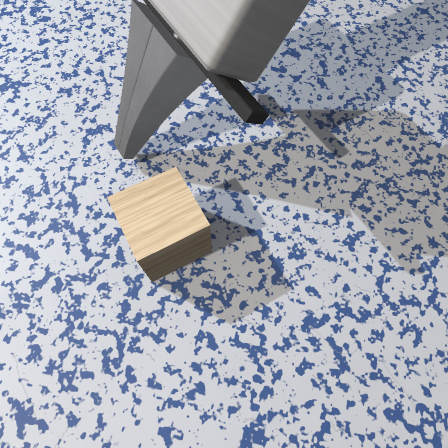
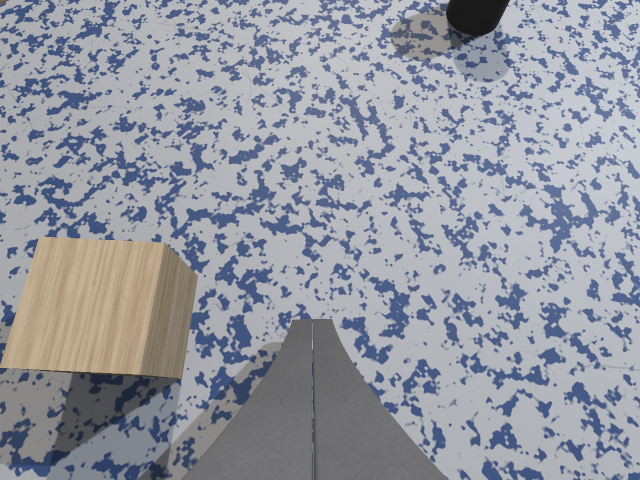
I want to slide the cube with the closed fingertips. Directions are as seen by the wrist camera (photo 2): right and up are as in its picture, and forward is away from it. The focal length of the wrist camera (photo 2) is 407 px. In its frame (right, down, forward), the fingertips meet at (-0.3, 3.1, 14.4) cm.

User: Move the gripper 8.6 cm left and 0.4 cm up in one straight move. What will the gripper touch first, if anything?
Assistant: The cube
